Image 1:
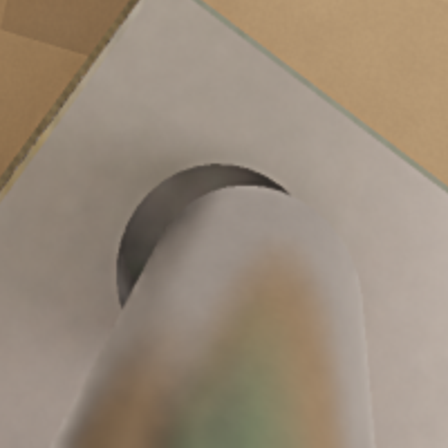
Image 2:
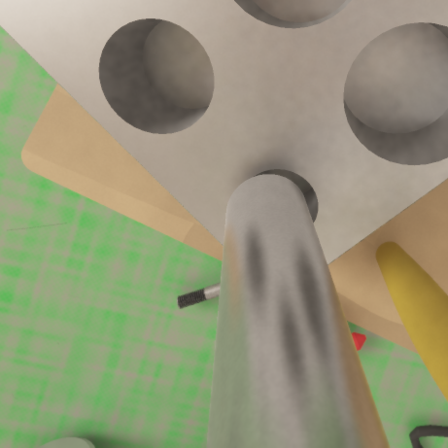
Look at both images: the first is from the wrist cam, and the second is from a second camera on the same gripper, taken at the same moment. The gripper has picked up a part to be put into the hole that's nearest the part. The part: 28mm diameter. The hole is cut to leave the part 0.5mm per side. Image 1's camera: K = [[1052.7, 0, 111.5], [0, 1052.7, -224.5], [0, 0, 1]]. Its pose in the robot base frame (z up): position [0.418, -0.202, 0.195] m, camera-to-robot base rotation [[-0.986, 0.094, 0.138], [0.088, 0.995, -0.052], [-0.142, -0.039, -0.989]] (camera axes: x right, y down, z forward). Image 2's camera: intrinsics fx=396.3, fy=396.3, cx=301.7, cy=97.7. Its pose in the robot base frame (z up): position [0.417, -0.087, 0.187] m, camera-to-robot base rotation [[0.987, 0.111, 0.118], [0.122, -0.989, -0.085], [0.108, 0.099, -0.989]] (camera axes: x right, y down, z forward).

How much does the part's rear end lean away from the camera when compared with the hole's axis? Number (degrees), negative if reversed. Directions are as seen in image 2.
-5
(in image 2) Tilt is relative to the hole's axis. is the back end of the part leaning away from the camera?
no
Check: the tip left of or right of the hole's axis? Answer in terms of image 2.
left
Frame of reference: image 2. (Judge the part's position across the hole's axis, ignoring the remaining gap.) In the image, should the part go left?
No
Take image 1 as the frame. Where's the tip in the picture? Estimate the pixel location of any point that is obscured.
x=254, y=291
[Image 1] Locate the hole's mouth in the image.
x=220, y=274
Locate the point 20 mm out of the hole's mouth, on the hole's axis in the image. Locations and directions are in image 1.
x=235, y=315
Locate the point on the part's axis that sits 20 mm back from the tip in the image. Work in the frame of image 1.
x=242, y=351
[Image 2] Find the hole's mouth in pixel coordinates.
x=278, y=205
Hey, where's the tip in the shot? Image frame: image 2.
x=266, y=209
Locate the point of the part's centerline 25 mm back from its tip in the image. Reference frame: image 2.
x=271, y=249
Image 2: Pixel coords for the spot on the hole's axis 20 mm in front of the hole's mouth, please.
x=271, y=237
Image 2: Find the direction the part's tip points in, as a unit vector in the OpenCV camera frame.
[-0.15, -0.20, 0.97]
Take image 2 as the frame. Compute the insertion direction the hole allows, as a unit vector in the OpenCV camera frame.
[0.06, -0.24, 0.97]
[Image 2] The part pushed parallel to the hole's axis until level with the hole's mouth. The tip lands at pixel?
x=268, y=201
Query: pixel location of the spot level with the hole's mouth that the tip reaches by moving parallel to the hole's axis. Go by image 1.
x=249, y=280
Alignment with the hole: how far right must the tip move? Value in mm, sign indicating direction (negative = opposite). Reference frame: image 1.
-3.9
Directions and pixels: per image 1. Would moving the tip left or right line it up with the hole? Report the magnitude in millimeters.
3.9 mm left
